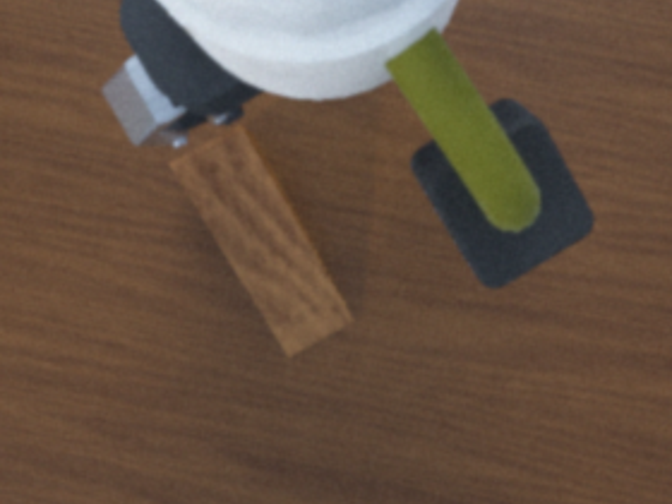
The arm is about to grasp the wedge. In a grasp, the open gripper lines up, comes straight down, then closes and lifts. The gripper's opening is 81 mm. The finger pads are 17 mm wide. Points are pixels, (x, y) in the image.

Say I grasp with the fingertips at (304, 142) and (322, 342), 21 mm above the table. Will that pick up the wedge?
No
